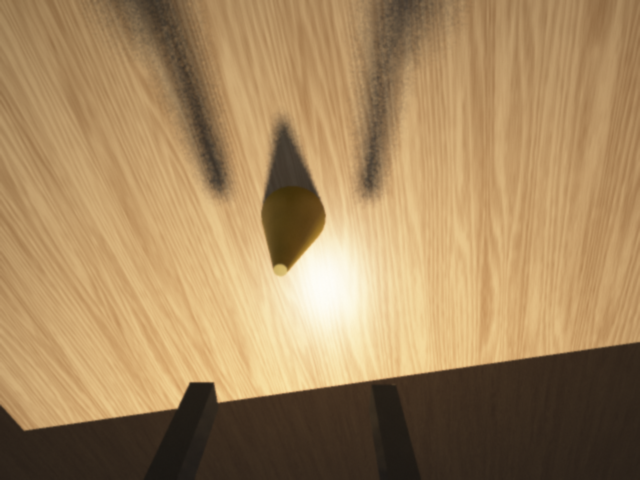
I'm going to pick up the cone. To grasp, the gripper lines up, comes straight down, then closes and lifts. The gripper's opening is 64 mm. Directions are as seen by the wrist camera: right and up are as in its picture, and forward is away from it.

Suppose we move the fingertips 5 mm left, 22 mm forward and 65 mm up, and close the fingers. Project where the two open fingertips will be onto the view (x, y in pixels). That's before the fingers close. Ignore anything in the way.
[221, 239] and [351, 240]

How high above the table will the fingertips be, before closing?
43 mm

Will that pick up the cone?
Yes
